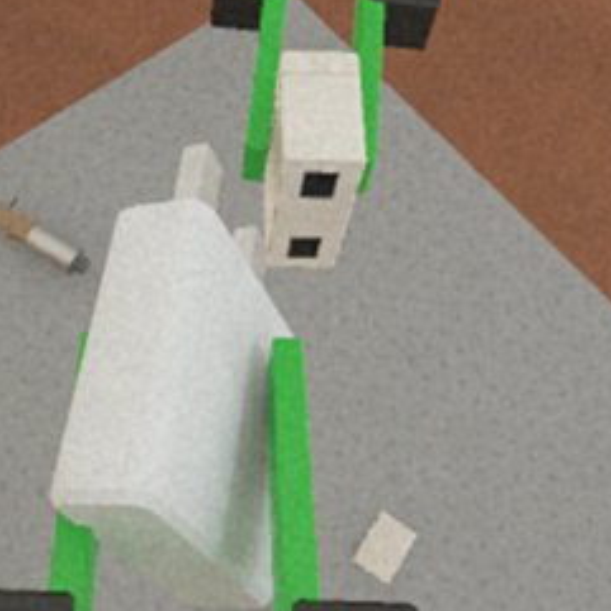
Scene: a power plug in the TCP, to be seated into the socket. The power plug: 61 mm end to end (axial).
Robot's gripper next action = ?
Swing the power plug's tail end 7 degrees right and 5 degrees away from the camera, pivoting on its tip. Twist it 25 degrees clockwise, as seen from its tail end. Move the power plug 14.2 mm right and 16.5 mm away from the camera. Then push it straight in.
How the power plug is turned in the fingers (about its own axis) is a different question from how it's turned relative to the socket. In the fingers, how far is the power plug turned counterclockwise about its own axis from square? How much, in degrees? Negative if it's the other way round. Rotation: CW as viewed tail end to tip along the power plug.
+24
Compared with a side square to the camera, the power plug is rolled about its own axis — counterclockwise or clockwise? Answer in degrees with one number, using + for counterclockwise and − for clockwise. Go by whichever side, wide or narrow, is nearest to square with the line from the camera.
+27
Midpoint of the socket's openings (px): (311, 218)
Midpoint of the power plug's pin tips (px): (229, 197)
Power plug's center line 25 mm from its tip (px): (208, 326)
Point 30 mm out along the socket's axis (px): (316, 370)
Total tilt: 9 degrees
